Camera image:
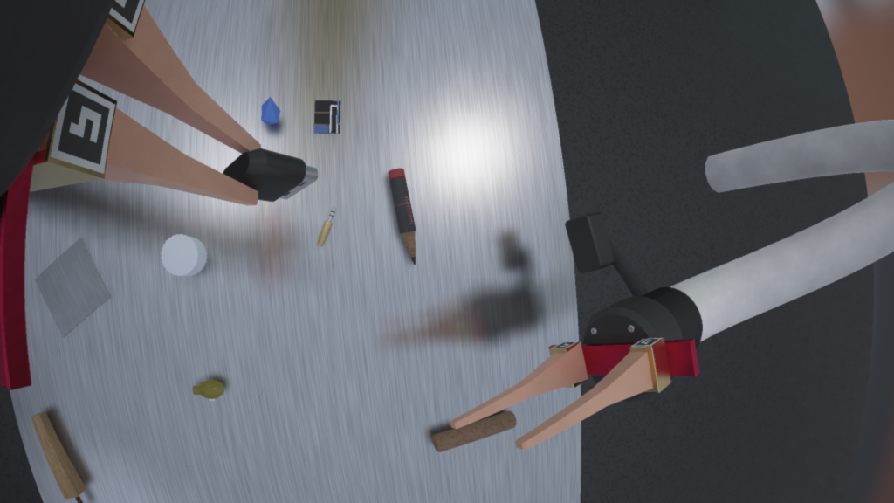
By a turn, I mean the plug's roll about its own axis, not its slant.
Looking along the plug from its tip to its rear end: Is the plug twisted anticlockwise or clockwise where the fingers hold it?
clockwise
